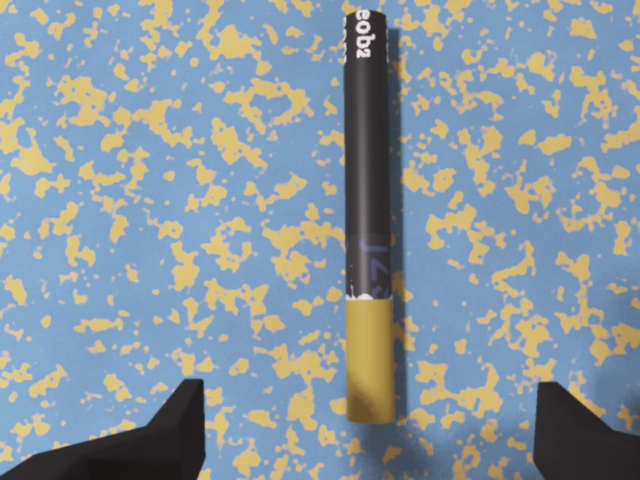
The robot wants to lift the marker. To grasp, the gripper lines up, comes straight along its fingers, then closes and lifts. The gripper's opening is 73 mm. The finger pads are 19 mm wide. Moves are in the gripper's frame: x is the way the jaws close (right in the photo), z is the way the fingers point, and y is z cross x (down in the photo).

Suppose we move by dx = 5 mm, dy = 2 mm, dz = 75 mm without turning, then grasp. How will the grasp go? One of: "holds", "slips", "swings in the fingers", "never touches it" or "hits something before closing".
holds
